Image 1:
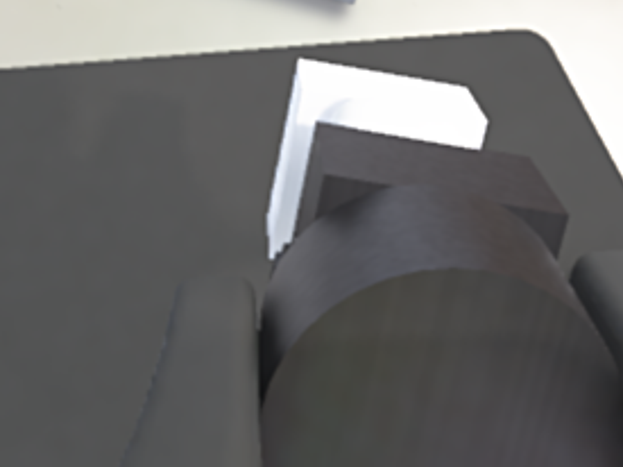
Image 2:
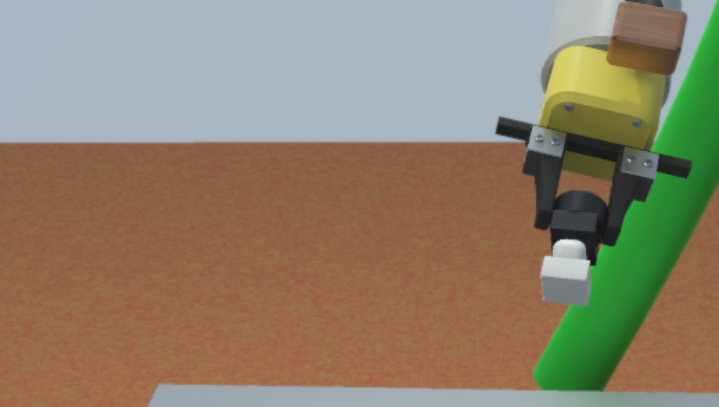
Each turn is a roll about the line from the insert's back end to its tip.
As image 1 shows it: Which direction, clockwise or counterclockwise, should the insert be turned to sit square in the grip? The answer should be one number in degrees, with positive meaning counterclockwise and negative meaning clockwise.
14
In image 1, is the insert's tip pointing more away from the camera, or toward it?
Away
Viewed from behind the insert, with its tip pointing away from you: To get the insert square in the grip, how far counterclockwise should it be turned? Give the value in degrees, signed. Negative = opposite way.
14
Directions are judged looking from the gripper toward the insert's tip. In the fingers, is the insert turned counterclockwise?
No
